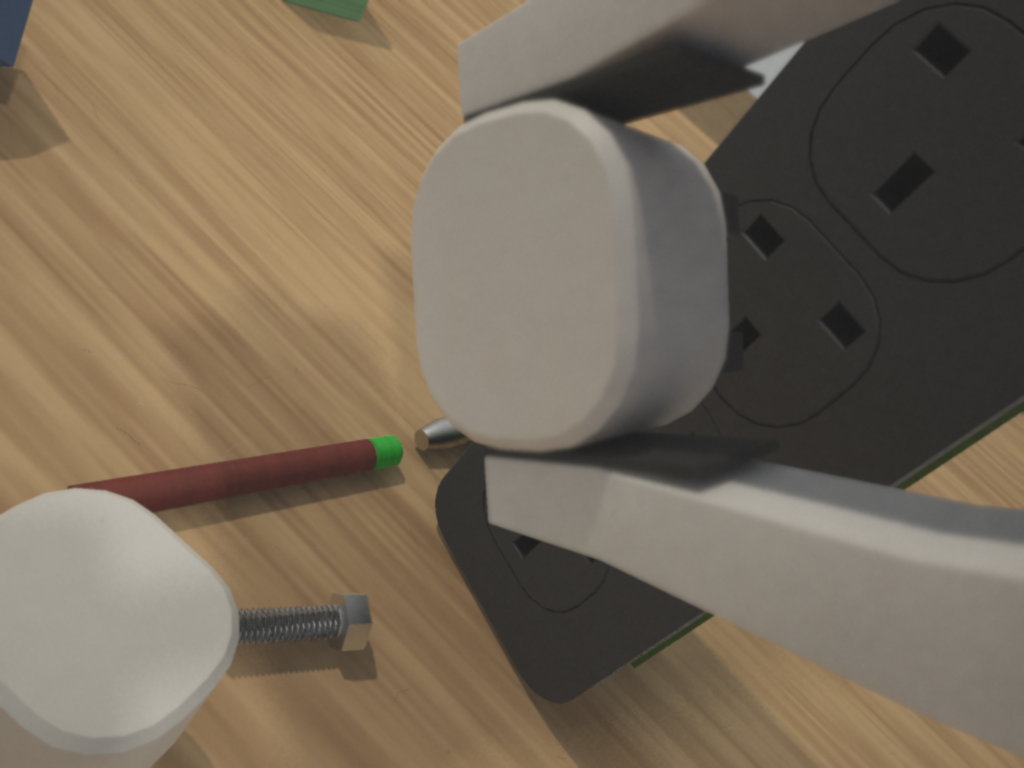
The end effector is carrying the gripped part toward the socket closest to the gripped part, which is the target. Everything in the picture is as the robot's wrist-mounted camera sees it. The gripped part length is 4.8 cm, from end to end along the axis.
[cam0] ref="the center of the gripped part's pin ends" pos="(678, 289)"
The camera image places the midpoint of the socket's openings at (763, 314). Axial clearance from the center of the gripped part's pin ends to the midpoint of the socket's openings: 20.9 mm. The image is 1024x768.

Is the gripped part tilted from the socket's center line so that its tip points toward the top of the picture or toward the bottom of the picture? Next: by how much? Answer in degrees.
Down, 3°
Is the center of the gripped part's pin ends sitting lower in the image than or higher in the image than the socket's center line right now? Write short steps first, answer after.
Tip at (678, 289), socket at (763, 314)
Gap along the axis ≈ 20.9 mm
Pushed straight in, it lands at (738, 285)
Its miss has a component of 32.3 px toward the top of the picture
Scale that way ≈ 5.29 px/mm
Offset = 32.3 / 5.29 = 6.1 mm
Final answer: Higher
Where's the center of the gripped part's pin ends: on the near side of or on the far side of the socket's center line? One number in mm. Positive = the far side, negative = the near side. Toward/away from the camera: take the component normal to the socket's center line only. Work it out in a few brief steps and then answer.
Tip at (678, 289), socket at (763, 314)
Gap along the axis ≈ 20.9 mm
Pushed straight in, it lands at (738, 285)
Its miss has a component of 23.5 px to the far side
Scale that way ≈ 4.88 px/mm
Offset = 23.5 / 4.88 = 4.8 mm
Final answer: 4.8
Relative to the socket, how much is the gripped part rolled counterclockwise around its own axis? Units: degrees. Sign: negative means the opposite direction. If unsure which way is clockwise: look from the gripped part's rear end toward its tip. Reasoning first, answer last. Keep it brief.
Across its tip, its midline runs from (675, 206) to (681, 371)
Matched to the socket, that would run from (630, 231) to (728, 351)
So it's rolled about 39° clockwise
Final answer: -39
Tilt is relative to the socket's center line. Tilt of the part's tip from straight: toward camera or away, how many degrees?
Away, 6°
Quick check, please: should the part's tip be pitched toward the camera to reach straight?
Yes
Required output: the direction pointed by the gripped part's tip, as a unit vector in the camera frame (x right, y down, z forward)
[0.62, -0.07, 0.78]
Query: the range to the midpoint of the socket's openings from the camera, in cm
15.5 cm
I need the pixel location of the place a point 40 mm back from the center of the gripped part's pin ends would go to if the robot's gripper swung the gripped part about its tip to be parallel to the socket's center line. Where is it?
(516, 300)
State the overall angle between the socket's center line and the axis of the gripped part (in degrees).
7°
